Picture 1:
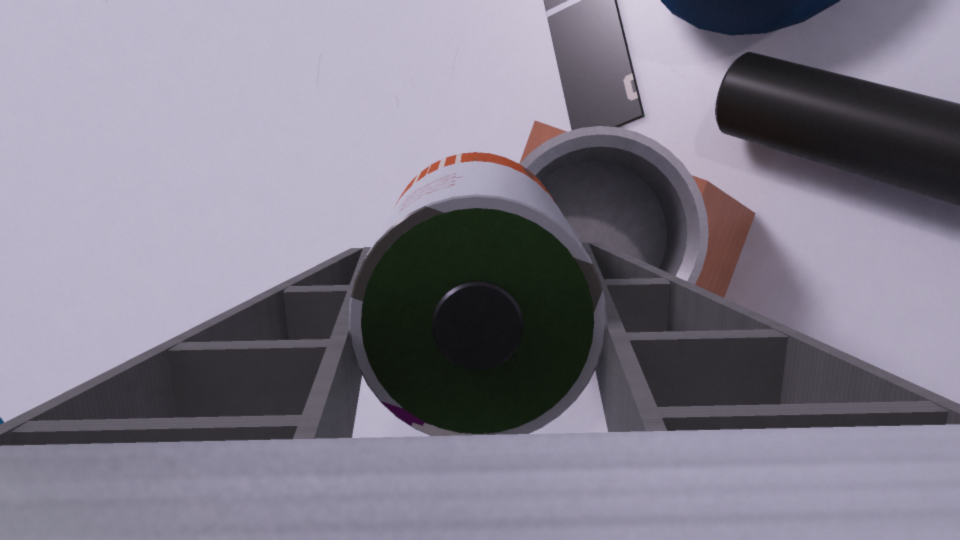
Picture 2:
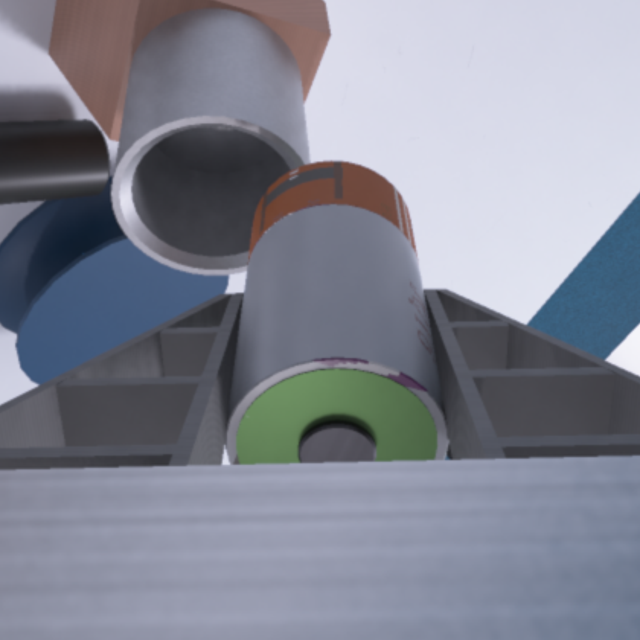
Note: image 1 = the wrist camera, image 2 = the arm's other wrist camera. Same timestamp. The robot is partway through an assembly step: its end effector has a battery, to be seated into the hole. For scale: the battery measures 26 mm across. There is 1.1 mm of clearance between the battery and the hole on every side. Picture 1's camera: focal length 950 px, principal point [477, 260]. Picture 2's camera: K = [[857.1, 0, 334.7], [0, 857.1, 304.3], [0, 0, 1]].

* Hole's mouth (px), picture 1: [600, 233]
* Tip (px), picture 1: [475, 237]
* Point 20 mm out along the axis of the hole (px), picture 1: [608, 230]
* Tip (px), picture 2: [332, 232]
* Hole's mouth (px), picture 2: [214, 202]
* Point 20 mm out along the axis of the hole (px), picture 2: [213, 282]
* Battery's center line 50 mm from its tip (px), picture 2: [337, 447]
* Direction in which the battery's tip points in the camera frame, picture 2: [-0.01, -0.57, 0.82]
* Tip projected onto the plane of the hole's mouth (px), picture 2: [327, 192]
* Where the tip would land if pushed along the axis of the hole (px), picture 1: [480, 238]
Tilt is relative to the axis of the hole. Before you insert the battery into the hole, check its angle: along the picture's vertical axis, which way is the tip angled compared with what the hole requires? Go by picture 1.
Up
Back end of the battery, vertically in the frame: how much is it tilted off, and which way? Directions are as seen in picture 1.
11°, down
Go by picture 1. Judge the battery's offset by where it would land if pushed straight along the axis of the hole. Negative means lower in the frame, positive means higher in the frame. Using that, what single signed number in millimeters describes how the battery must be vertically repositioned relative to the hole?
+0.9 mm
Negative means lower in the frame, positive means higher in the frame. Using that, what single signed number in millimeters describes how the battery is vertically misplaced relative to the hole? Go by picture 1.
-0.9 mm
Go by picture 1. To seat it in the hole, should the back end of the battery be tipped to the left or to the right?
left
